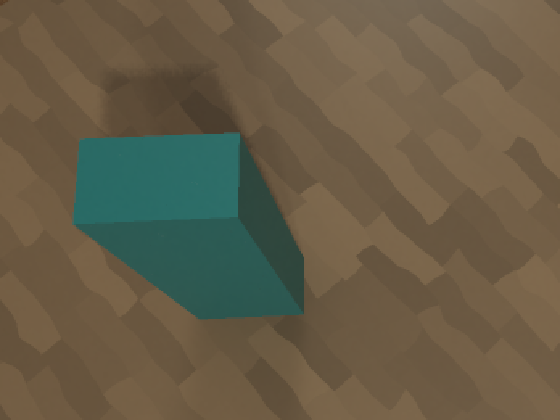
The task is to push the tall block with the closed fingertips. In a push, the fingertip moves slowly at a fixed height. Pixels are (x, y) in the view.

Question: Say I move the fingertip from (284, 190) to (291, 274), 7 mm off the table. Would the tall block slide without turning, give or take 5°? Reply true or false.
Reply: false
